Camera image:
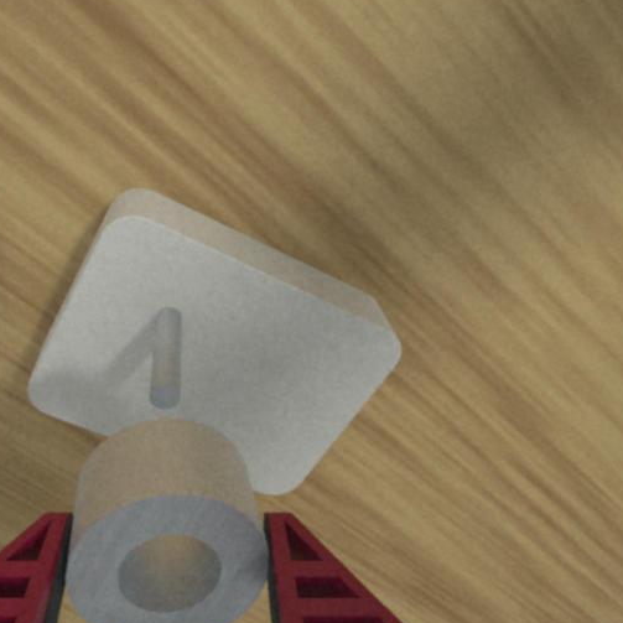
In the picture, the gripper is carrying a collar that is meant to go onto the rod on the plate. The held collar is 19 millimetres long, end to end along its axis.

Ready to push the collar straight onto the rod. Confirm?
No. Tilt the collar's rear end 5° left and 6° to the far side, pivoting on its leading end. Shift the collar 4.8 mm to the far side. Then push it straight on.
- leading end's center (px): (164, 488)
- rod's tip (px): (164, 397)
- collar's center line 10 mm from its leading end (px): (166, 529)
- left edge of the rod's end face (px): (149, 396)
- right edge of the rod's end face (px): (180, 397)
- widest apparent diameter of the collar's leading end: 171 px
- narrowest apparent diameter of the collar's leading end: 134 px
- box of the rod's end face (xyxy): [149, 384, 180, 409]
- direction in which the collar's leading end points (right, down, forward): [-0.11, -0.35, 0.93]
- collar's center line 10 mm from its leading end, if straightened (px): (162, 533)
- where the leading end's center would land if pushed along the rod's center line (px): (168, 382)
